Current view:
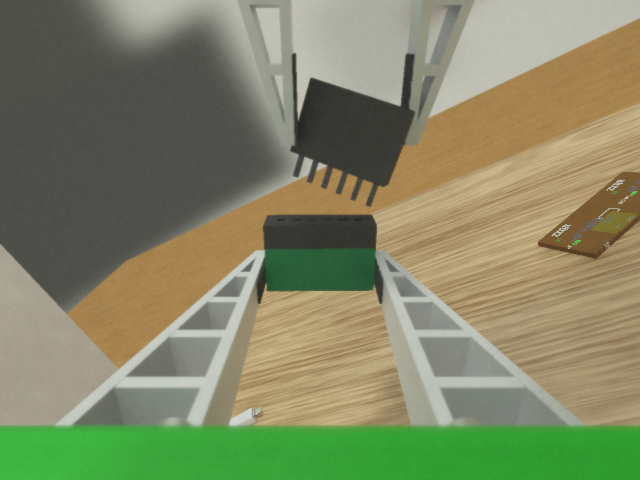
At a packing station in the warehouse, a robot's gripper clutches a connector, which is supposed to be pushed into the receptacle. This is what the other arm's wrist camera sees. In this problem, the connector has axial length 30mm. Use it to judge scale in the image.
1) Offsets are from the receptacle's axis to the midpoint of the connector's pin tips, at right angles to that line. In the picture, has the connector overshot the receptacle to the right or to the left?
It has overshot to the right.
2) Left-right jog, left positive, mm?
3.5 mm
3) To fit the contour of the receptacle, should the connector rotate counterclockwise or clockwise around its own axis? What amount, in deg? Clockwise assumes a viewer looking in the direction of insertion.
23 degrees counterclockwise
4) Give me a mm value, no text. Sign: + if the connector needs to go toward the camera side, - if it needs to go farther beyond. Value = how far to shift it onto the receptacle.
-3.7
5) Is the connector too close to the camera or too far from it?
Too close
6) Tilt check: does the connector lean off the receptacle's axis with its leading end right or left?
Left
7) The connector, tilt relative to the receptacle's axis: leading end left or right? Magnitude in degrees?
17 degrees left
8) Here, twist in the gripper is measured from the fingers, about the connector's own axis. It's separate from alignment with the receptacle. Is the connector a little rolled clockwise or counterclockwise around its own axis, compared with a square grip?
Clockwise
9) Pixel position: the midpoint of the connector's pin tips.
(330, 190)
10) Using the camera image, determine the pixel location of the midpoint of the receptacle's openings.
(319, 219)
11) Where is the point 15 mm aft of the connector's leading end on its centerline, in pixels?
(346, 143)
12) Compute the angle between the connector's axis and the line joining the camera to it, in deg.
77
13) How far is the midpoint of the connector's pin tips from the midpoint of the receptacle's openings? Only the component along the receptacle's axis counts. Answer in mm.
10.5 mm
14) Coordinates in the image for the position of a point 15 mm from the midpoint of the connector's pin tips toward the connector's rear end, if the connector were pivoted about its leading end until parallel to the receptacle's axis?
(331, 141)
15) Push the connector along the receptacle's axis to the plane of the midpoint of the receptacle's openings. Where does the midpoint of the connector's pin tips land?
(330, 222)
